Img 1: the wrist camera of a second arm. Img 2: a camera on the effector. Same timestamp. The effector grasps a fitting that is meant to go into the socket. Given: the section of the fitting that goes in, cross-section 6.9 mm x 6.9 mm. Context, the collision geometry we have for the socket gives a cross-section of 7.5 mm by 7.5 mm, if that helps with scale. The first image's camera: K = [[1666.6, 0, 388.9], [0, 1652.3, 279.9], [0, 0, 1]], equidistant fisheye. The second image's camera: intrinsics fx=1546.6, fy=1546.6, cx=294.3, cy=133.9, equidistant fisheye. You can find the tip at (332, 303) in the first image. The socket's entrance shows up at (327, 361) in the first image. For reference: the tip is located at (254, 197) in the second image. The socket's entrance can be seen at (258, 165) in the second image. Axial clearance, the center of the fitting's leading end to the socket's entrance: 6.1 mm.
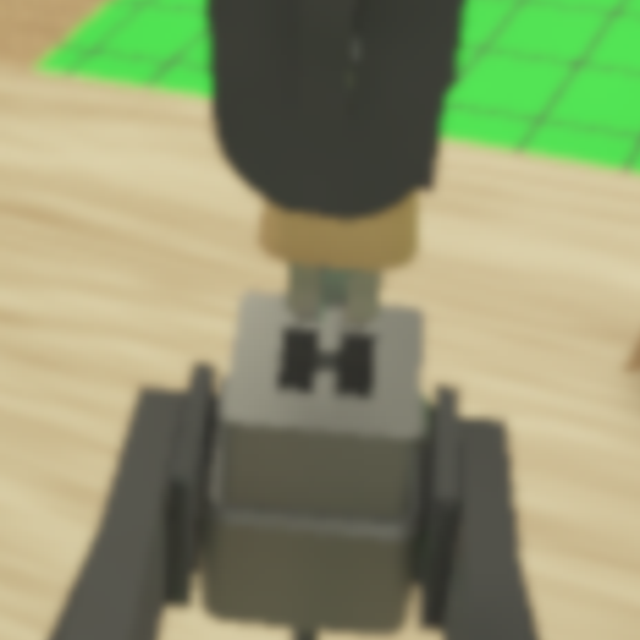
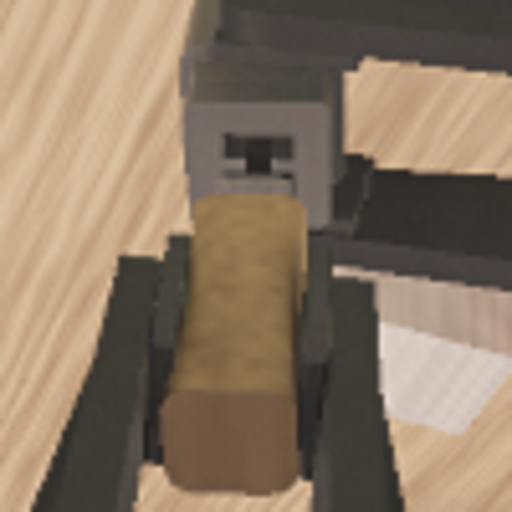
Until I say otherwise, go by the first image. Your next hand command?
It's lined up and straight, so guide it straight in.
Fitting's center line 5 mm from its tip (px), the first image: (337, 253)
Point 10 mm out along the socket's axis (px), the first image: (336, 264)
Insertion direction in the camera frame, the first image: [-0.09, 0.75, 0.65]
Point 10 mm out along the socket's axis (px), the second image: (252, 218)
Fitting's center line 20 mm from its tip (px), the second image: (242, 316)
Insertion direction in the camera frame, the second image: [0.03, -0.50, 0.86]
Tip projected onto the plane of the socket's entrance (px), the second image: (258, 165)
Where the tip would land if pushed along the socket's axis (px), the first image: (327, 361)
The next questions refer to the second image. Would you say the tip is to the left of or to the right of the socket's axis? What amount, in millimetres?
0 mm
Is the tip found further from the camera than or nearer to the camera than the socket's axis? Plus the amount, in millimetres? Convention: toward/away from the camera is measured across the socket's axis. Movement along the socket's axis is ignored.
0 mm
